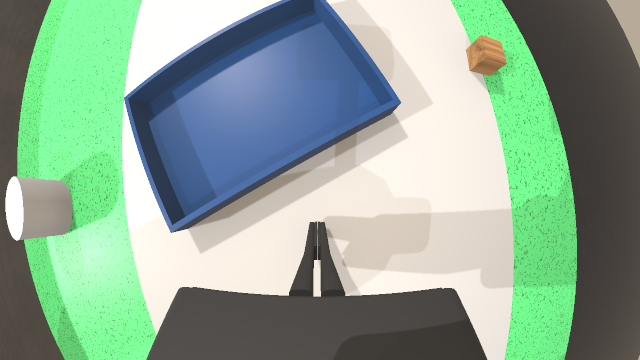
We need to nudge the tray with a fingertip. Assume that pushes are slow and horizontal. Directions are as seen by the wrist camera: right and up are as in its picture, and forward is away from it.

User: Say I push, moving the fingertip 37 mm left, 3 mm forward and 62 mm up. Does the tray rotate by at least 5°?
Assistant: No.

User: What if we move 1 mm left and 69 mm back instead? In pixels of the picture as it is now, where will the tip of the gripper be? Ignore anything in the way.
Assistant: [312, 260]

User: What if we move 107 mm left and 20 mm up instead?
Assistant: [175, 197]
